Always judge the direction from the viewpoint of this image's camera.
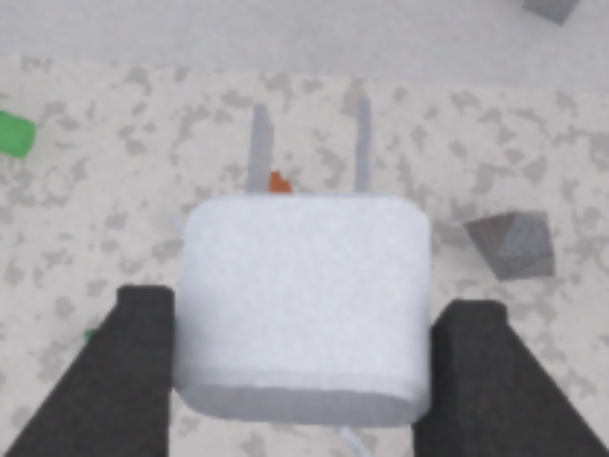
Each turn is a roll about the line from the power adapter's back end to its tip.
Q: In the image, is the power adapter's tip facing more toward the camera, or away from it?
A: away

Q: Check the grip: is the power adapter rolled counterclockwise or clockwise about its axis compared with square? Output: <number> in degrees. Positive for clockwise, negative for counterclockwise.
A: -15

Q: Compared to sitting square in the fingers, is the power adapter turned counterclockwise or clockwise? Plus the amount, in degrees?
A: 15 degrees counterclockwise
